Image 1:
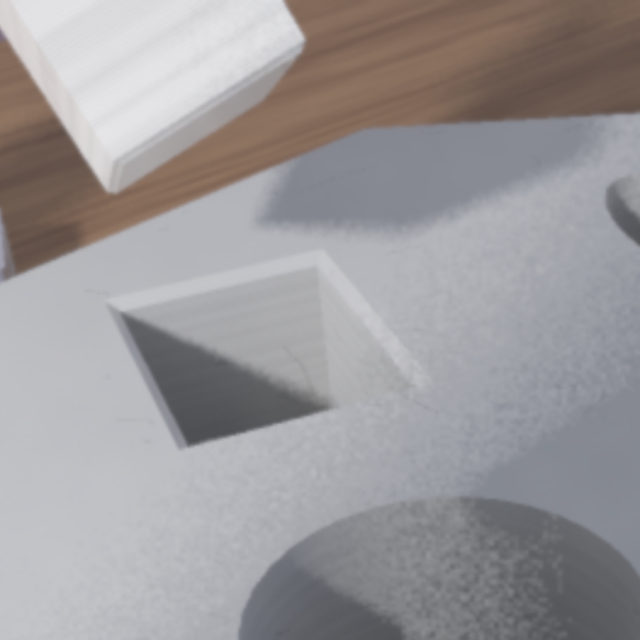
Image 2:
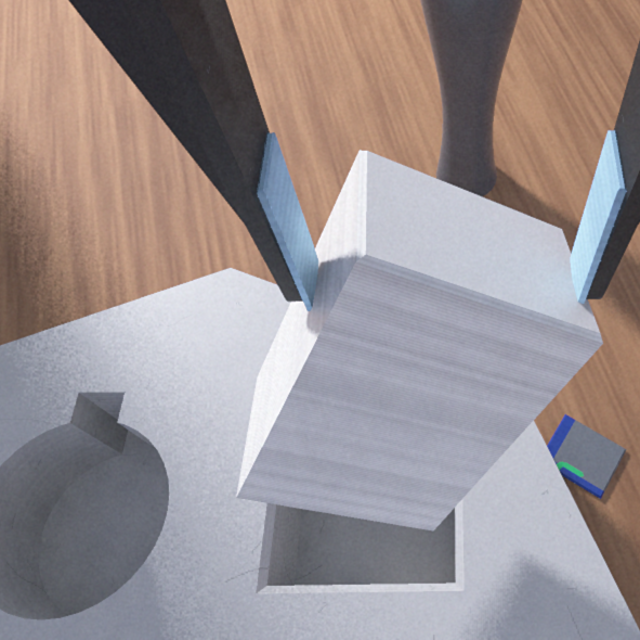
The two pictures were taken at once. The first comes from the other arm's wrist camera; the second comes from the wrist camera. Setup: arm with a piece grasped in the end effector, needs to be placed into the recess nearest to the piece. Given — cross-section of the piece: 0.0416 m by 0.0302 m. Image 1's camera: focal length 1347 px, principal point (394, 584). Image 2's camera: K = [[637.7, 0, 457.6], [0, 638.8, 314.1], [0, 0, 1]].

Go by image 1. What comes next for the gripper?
Swing the piece's top 24.6° right and 24.5° to the near side, pivoting on its tip. Move the piece 4.1 mm right. Then guide it straight in.
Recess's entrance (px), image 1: (258, 338)
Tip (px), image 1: (200, 128)
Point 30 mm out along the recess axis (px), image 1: (233, 163)
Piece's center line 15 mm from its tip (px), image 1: (142, 34)
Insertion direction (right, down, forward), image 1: [0.06, 0.77, 0.64]
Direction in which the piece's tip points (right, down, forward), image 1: [0.52, 0.81, 0.27]
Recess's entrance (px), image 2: (364, 508)
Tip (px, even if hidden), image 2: (341, 455)
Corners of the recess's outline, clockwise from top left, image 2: (281, 442), (454, 440), (456, 582), (264, 585)
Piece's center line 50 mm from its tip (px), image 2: (443, 296)
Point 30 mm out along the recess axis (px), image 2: (348, 482)
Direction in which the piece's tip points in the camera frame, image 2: [-0.46, 0.68, 0.57]
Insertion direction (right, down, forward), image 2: [-0.01, 0.47, 0.88]
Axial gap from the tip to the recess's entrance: 36.5 mm
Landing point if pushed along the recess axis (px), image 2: (362, 492)
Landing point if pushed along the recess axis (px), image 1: (234, 347)
